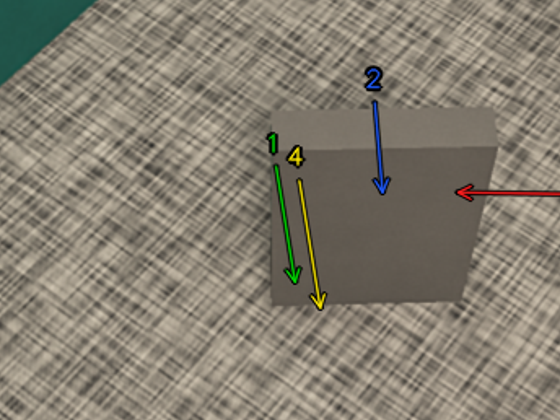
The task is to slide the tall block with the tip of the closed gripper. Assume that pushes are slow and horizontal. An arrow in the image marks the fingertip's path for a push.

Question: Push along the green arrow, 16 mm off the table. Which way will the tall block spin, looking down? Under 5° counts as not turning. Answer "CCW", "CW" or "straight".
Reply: CCW
